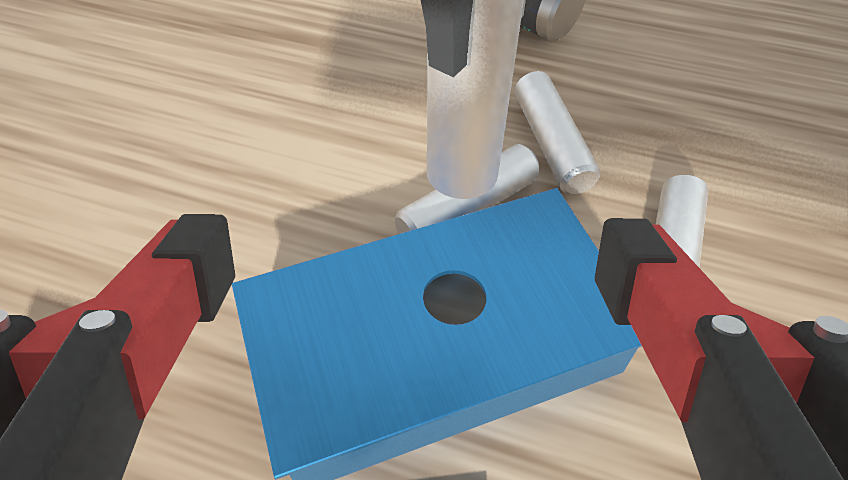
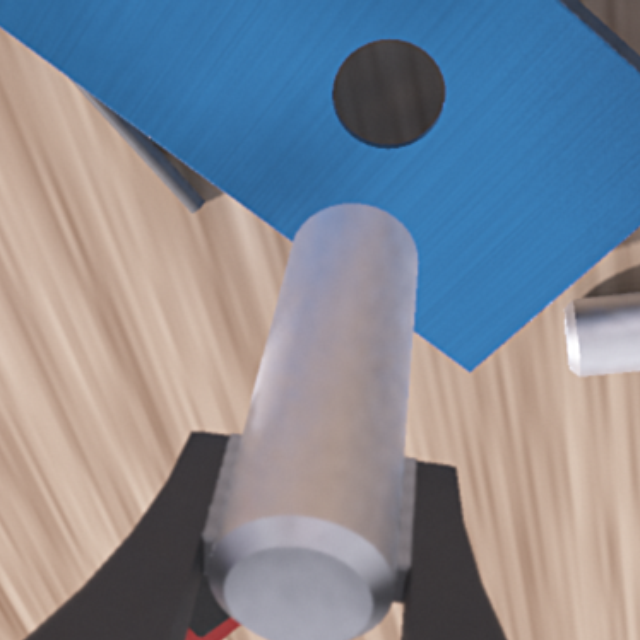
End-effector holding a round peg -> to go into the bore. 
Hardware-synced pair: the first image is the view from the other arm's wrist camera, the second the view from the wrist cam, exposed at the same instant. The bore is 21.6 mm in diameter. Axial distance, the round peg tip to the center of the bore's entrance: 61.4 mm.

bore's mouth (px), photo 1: (454, 296)
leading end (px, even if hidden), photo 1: (461, 176)
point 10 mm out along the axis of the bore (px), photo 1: (455, 280)
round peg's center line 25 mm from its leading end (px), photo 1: (467, 102)
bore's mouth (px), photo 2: (388, 95)
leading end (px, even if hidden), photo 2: (354, 254)
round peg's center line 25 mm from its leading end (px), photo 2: (338, 352)
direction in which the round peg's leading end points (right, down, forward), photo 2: [0.14, -0.61, 0.78]
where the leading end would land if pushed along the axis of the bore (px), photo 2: (381, 95)
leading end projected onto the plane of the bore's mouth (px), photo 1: (452, 299)

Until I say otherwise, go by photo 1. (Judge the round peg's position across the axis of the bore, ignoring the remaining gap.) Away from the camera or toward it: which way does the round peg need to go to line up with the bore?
away

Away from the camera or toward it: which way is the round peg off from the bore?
toward

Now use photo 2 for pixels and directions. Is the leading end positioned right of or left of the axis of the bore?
left

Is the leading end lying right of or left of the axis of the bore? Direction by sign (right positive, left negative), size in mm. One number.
-1.4
